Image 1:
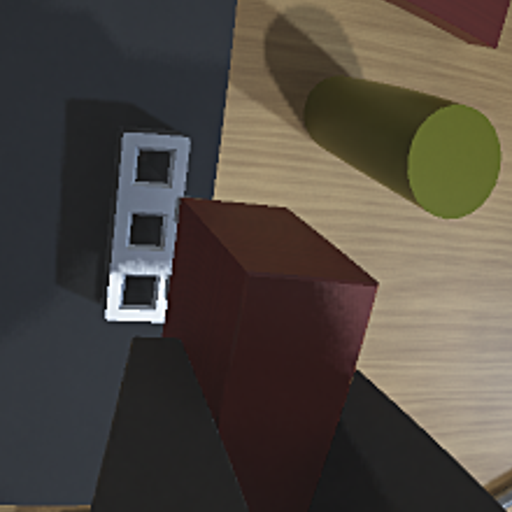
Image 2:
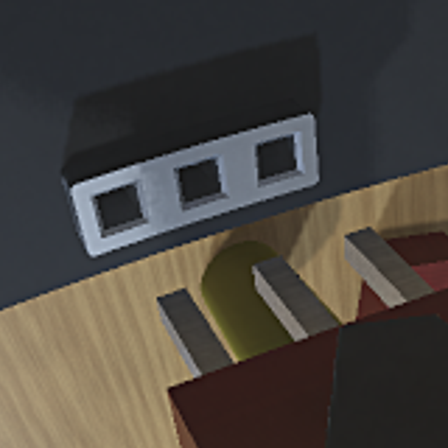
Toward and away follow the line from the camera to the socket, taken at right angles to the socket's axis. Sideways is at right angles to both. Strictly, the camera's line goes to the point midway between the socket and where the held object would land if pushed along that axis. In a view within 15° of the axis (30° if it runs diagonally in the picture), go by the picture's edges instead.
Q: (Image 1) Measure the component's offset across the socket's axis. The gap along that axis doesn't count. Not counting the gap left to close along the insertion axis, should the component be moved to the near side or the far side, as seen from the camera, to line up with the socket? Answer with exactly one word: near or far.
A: near

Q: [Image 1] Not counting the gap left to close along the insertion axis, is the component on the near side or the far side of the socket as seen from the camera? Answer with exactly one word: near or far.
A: far

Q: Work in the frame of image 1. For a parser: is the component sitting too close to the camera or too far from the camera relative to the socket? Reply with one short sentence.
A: It is too far from the camera.
